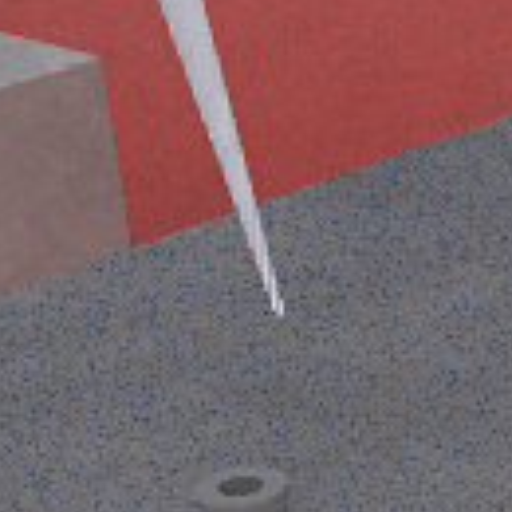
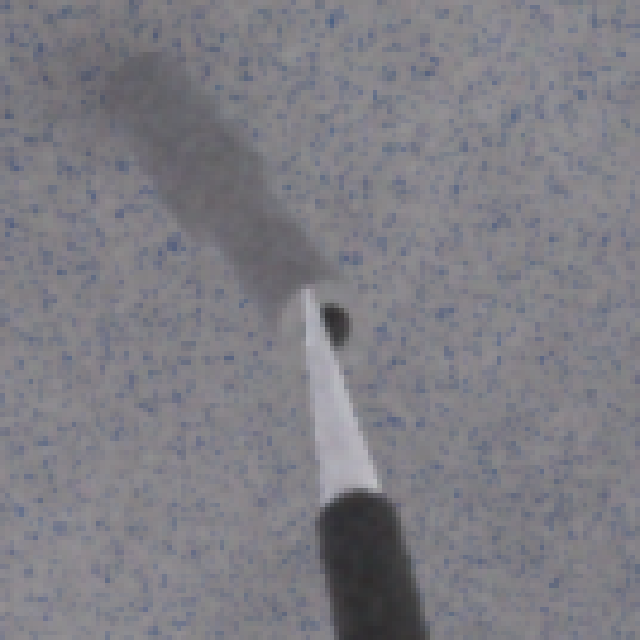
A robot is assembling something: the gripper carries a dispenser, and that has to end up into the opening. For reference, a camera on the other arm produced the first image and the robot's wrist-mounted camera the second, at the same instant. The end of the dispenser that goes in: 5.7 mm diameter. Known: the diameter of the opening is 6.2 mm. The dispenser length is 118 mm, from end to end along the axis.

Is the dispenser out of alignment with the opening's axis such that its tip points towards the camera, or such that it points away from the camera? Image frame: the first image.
Towards
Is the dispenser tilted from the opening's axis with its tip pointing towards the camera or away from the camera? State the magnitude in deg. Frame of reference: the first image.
Towards, 5°
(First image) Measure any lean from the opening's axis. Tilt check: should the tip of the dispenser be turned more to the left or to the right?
left
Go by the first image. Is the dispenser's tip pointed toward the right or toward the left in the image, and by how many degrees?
Toward the right, 10°
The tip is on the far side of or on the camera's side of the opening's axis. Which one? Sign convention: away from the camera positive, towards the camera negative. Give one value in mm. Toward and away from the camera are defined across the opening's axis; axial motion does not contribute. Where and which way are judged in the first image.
+10.0
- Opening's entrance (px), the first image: [240, 486]
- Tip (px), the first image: [280, 315]
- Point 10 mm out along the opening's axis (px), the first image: [230, 416]
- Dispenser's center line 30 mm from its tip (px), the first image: [212, 99]
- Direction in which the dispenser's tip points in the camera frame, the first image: [0.29, 0.90, 0.32]
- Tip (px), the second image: [306, 293]
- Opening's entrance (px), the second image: [327, 328]
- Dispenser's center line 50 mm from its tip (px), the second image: [359, 534]
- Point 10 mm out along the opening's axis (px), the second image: [347, 354]
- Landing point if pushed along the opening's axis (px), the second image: [270, 246]
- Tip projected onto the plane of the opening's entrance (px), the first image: [297, 446]
